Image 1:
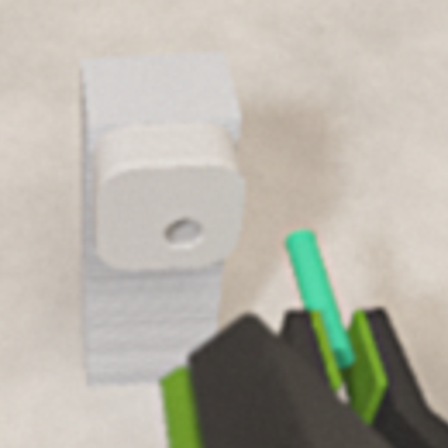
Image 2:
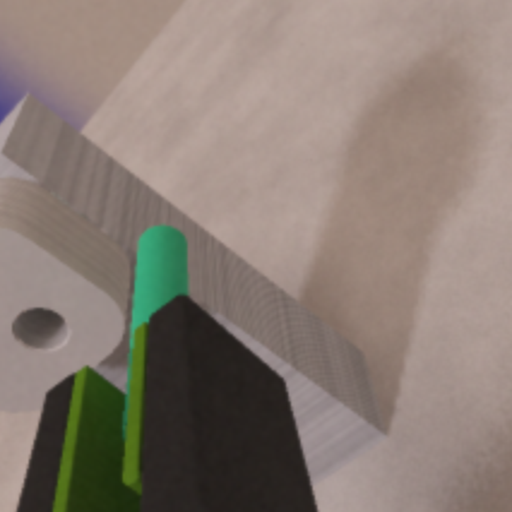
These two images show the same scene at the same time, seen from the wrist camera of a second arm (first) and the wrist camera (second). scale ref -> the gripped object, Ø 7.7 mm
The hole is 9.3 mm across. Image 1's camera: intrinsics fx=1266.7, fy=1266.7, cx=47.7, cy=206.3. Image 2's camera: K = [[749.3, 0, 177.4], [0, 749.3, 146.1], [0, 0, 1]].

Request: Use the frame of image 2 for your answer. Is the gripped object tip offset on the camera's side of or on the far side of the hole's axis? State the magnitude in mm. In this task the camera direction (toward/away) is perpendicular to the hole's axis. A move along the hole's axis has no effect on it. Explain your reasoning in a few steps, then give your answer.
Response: Image 2: tip at (162, 245), hole at (41, 330)
Image 1: tip at (300, 240), hole at (183, 233)
Let g be the gap along the axis, d the offset away from image 2's camera, and s the offset to the right in image 2
s ≈ 17.3 mm
In image 2 it looks -16.4 mm out along the axis: 0.69 g + 0.72 d - 0.07 s = -16.4
In image 1 it looks 27.5 mm across the axis (right is positive): -0.93 d + 0.37 s = 27.5
Solving: g = 1.7 mm, d = -22.7 mm
So: 22.7 mm to the camera's side
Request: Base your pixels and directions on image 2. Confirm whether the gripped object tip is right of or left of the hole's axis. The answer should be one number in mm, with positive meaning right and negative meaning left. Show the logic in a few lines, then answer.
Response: Tip at (162, 245), hole at (41, 330)
Gap along the axis ≈ 1.9 mm
Pushed straight in, it lands at (163, 238)
Its miss has a component of 105.0 px right
Scale that way ≈ 6.08 px/mm
Offset = 105.0 / 6.08 = 17.3 mm
So: 17.3
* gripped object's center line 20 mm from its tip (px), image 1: (319, 302)
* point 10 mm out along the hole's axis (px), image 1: (189, 264)
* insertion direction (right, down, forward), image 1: [-0.06, -0.70, 0.71]
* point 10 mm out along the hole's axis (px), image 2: (30, 373)
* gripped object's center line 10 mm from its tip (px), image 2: (161, 285)
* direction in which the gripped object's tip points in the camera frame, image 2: [0.00, -0.46, 0.89]
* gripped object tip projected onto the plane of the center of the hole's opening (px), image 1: (298, 234)
